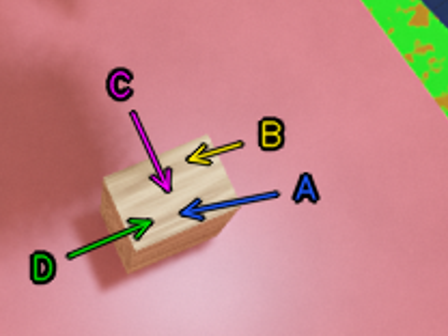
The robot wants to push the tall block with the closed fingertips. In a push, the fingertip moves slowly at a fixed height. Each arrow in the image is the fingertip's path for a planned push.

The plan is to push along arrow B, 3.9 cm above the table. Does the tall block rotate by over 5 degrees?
Yes.

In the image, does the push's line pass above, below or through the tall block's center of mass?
Above it

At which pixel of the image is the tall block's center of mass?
(164, 209)

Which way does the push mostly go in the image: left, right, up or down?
left

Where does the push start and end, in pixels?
From (240, 144) to (190, 159)
